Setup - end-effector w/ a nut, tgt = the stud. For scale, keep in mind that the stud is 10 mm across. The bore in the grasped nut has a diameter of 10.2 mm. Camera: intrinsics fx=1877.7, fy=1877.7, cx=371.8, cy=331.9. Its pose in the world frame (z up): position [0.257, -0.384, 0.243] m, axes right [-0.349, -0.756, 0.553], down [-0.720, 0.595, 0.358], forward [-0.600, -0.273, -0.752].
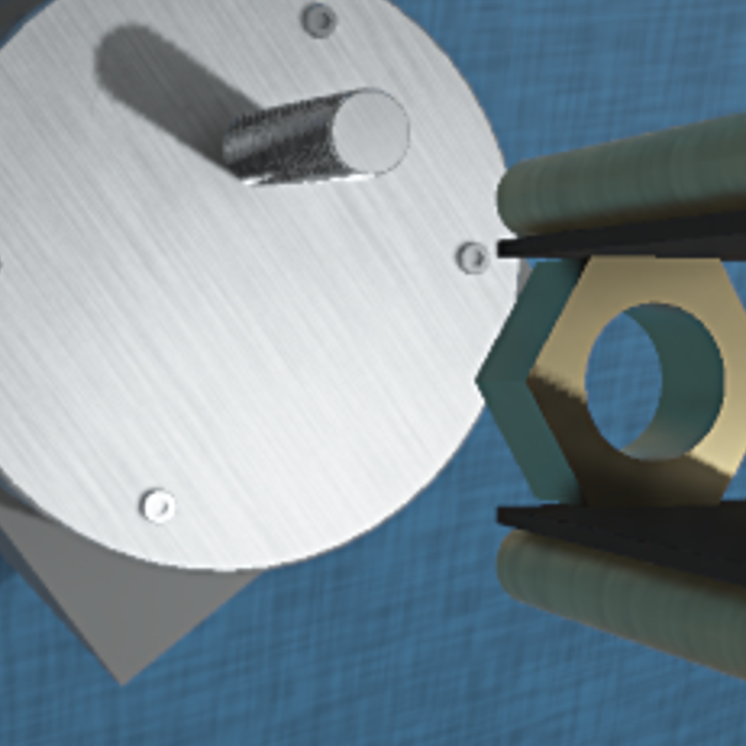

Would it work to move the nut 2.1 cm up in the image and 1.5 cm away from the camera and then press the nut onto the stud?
Not yet. Swing the nut's rear end 3° down in the image, pivoting on its leading end. Then make that move, and push it straight on.
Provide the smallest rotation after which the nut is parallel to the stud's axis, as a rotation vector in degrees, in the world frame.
[-1, -4, 0]
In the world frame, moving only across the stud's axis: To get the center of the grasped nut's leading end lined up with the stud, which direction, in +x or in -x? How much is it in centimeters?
+x, 0.8 cm
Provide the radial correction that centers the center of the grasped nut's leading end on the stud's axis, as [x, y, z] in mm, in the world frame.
[8.0, -24.8, -3.4]
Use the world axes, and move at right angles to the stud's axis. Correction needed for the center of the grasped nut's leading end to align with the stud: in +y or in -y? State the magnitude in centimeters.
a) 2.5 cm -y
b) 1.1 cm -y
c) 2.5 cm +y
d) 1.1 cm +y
a
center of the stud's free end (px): (371, 132)
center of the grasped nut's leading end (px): (595, 380)
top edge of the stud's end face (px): (370, 88)
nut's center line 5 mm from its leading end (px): (630, 381)
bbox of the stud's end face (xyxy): [330, 88, 411, 176]
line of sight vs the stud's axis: 22°
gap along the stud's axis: 7.9 cm
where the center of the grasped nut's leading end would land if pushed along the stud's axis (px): (241, 329)
